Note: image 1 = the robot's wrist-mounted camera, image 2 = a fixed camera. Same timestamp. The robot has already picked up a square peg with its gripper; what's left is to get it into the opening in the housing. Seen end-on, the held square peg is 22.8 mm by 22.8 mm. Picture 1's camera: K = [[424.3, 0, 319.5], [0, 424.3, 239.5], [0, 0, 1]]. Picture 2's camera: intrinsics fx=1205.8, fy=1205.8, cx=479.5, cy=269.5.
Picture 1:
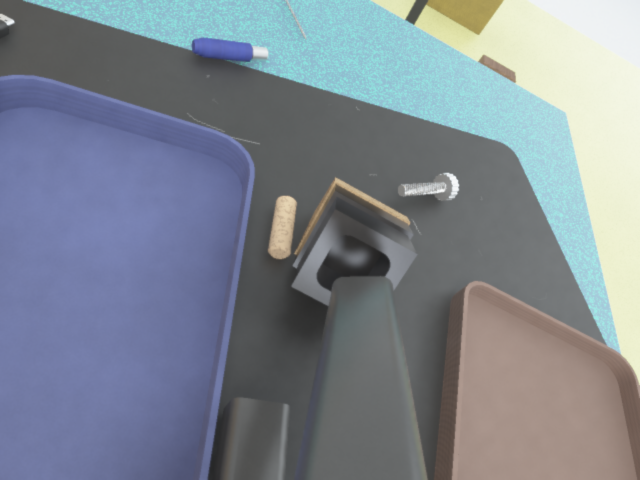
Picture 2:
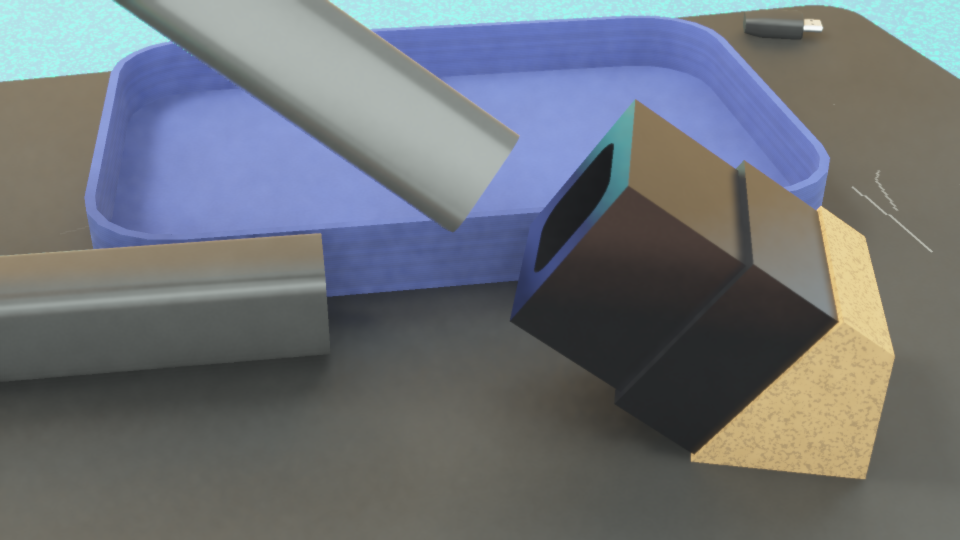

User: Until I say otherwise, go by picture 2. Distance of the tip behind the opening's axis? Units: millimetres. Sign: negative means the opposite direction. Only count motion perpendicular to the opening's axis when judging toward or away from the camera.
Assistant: -3.7
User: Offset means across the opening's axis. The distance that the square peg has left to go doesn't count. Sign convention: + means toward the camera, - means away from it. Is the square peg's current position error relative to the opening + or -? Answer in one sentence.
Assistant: The error is +.
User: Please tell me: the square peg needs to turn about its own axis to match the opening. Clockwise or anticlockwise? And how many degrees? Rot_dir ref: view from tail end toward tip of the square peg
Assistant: 32° clockwise
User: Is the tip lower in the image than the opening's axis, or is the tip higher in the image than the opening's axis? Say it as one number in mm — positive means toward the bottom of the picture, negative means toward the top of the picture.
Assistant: 6.4
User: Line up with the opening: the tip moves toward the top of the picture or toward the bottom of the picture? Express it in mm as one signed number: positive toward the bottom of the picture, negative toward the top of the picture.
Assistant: -6.4
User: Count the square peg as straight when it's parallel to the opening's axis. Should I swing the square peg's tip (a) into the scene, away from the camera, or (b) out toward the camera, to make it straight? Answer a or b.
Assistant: a
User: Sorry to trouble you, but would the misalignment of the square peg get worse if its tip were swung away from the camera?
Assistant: No
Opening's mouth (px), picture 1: [353, 270]
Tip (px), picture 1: [363, 304]
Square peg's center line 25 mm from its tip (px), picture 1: [362, 336]
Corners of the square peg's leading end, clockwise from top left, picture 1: [331, 277], [393, 276], [393, 332], [334, 332]
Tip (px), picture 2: [481, 183]
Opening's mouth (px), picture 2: [574, 207]
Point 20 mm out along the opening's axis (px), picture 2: [493, 153]
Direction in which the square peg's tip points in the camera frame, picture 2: [0.82, 0.56, 0.15]
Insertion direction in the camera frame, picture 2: [0.82, 0.53, 0.19]
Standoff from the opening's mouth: 19.3 mm
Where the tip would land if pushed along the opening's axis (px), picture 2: [560, 235]
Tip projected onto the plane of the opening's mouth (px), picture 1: [361, 285]
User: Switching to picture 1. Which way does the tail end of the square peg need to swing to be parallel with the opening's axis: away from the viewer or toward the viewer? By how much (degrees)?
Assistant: 2° away
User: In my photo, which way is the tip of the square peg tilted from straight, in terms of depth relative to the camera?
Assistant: Away from the camera
